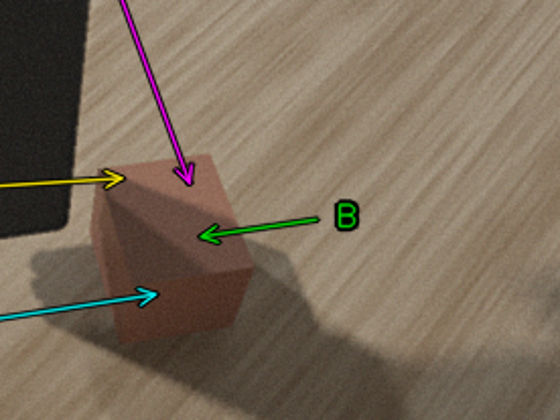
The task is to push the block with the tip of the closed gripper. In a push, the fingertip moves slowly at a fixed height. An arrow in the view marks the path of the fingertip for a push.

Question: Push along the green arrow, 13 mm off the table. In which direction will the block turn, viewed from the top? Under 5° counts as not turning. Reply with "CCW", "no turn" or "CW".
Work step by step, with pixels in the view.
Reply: The push goes from (316, 219) to (201, 236).
In the view, it goes mostly left.
The center of mass is at (165, 248). Projected to the push's height, it's at (166, 241).
The push's line passes through the center of mass.
Pushing left, through the center of mass, slides it with almost no turn.
Answer: no turn
